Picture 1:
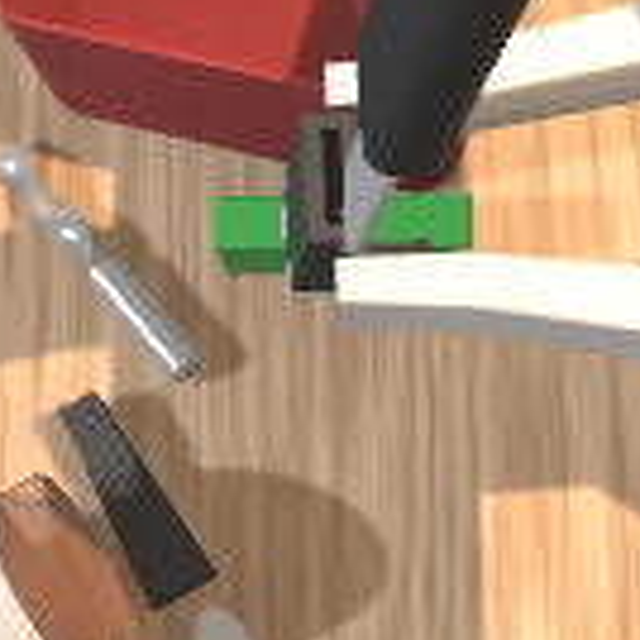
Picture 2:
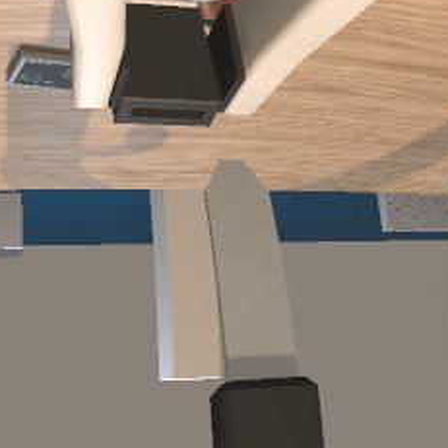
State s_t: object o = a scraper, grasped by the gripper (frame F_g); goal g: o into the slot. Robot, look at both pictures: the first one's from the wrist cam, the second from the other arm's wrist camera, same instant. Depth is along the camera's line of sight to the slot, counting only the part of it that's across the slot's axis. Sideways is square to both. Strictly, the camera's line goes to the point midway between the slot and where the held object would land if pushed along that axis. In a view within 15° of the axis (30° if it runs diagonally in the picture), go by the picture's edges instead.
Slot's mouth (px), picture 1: (333, 176)
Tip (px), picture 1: (345, 228)
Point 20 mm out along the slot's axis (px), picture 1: (350, 130)
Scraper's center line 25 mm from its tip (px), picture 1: (369, 171)
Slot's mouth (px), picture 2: (167, 113)
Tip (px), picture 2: (230, 160)
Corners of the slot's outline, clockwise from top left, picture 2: (132, 107), (204, 111), (201, 119), (130, 116)
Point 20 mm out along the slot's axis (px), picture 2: (179, 192)
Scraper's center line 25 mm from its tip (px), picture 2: (249, 266)
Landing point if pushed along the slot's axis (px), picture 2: (222, 117)
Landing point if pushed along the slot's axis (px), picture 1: (336, 251)
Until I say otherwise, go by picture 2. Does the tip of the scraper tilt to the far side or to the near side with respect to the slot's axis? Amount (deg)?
0°
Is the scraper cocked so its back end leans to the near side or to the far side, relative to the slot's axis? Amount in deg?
0°
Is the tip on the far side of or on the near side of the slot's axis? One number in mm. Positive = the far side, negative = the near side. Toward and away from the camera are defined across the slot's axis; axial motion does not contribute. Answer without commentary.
+5
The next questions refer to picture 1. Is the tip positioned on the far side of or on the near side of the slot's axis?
Near side
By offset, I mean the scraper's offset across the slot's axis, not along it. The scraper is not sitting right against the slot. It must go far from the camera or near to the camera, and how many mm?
Far from the camera, by 12 mm.
